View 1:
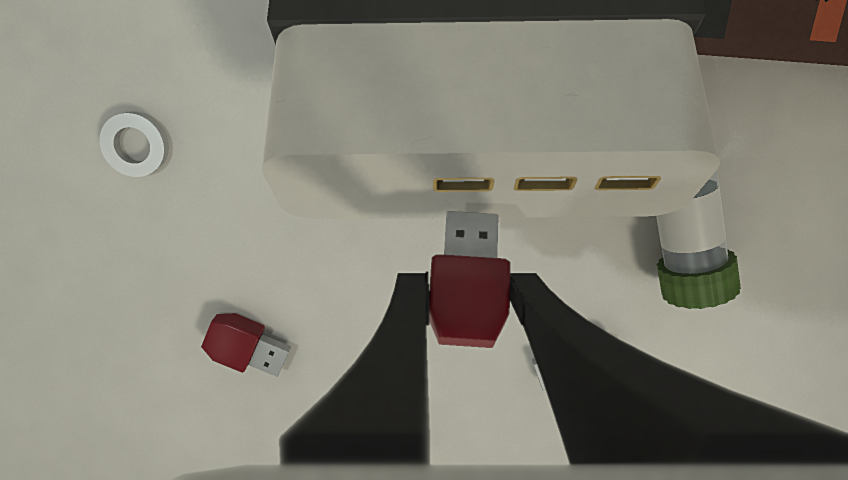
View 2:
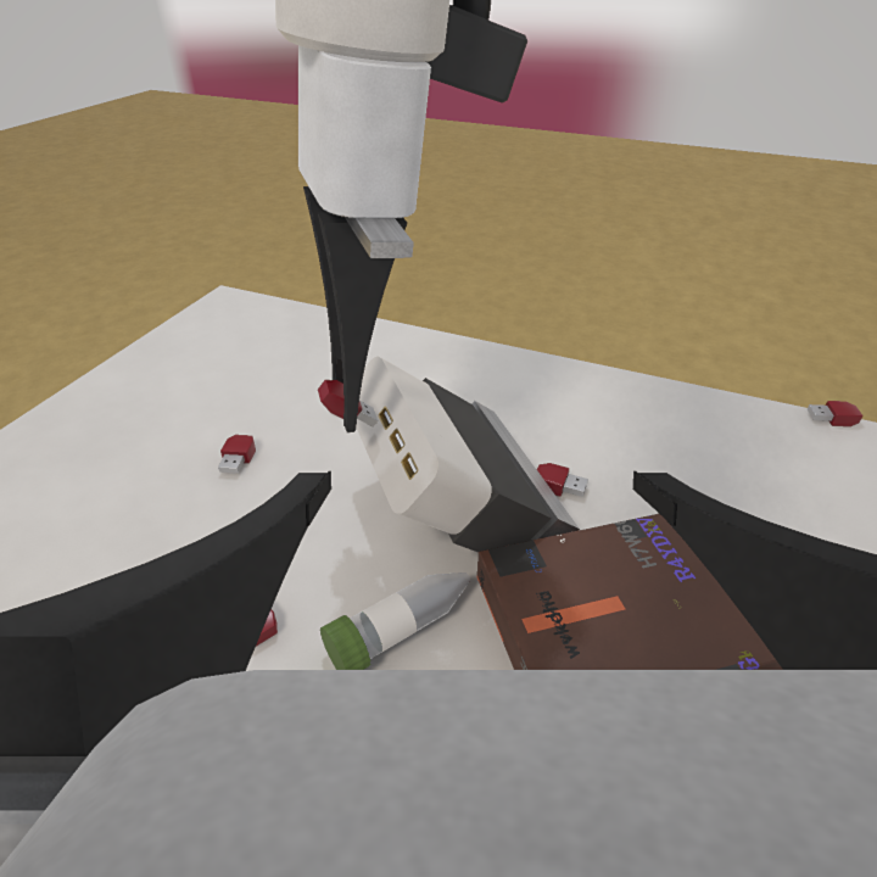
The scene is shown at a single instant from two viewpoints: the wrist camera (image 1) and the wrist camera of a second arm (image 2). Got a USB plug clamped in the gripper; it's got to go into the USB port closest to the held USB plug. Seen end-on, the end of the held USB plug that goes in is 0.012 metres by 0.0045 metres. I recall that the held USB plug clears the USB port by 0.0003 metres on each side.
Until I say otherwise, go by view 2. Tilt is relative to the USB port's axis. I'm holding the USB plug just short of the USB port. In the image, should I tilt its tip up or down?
Up
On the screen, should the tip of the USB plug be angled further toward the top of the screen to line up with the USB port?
Yes
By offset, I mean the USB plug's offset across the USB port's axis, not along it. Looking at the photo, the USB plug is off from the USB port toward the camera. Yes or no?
Yes
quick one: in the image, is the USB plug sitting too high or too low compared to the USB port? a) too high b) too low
b
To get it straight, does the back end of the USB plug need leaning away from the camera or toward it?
Toward the camera
